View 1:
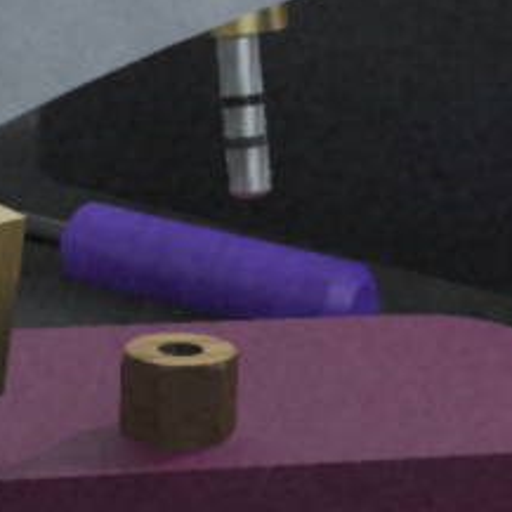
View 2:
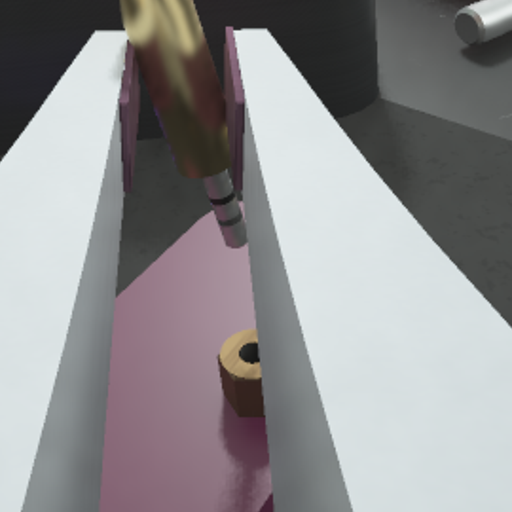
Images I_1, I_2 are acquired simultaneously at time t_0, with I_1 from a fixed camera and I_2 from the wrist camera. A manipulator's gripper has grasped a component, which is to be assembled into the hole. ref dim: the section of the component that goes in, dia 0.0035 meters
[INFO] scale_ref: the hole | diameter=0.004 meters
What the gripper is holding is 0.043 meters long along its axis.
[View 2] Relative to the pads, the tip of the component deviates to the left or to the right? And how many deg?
17 deg right

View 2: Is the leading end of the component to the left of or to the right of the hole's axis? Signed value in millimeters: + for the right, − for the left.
-0.1

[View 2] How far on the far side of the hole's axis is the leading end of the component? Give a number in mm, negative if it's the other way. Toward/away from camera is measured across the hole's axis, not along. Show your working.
View 2: tip at [238, 242], hole at [253, 352]
View 1: tip at [250, 195], hole at [180, 349]
Let g be the gap along the axis, d the offset away from view 2's camera, and s the offset to the right in view 2
s ≈ -0.1 mm
In view 2 it looks 14.4 mm out along the axis: 0.72 g + 0.69 d = 14.4
In view 1 it looks 13.1 mm out along the axis: 0.96 g + 0.23 d - 0.18 s = 13.1
Solving: g = 11.5 mm, d = 8.9 mm
Answer: 8.9
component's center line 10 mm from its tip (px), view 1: [240, 78]
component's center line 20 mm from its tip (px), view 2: [195, 119]
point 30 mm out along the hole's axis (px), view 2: [228, 160]
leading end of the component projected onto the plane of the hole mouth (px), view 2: [247, 308]
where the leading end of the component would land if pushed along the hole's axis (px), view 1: [245, 328]
